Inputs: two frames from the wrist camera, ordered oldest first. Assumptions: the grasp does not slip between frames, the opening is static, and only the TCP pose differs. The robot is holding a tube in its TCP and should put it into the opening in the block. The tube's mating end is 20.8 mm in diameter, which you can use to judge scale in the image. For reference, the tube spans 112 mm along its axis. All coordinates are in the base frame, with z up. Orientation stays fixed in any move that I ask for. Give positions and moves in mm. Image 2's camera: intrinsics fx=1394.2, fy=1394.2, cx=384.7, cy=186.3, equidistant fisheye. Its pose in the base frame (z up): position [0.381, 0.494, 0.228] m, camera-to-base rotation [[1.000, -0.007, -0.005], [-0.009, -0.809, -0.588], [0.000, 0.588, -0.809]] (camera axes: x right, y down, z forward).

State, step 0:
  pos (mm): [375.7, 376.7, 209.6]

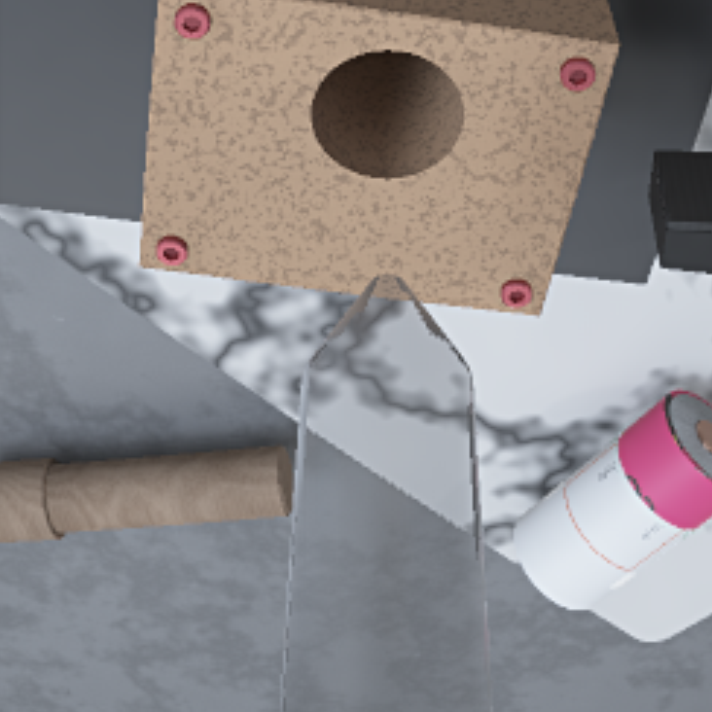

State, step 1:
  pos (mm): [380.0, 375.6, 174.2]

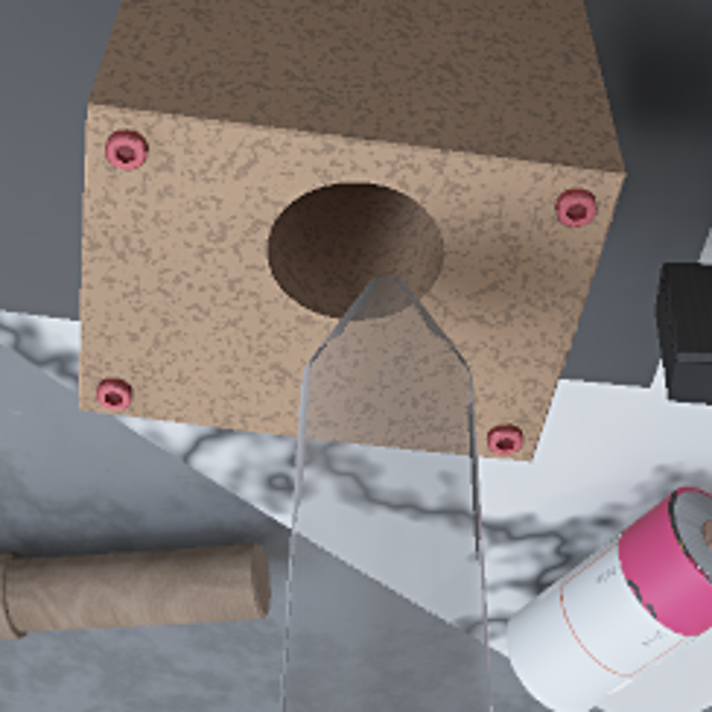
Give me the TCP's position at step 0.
[375.7, 376.7, 209.6]
